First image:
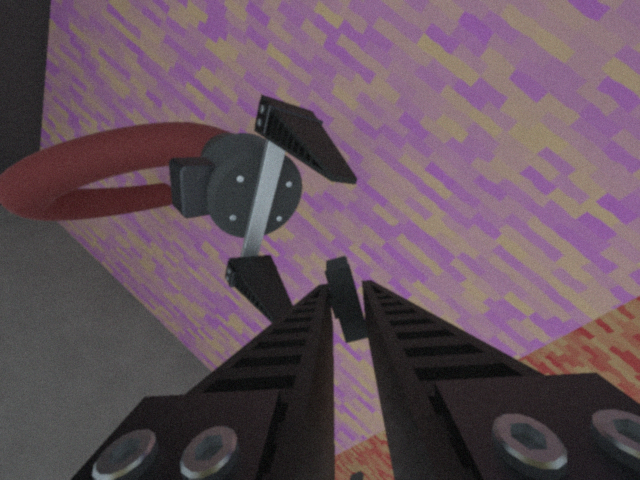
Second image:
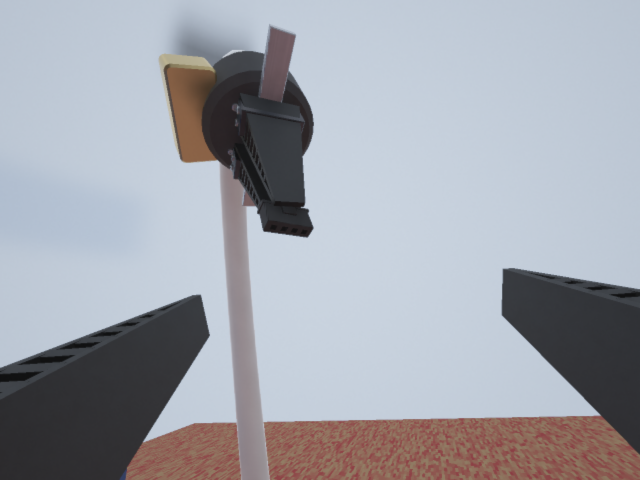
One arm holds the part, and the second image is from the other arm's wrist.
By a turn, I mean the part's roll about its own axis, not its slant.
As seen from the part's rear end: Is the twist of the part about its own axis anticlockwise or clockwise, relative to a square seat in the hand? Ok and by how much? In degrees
10 degrees anticlockwise

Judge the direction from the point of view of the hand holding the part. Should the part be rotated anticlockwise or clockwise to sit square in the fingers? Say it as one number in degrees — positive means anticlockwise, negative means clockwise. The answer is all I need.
-10
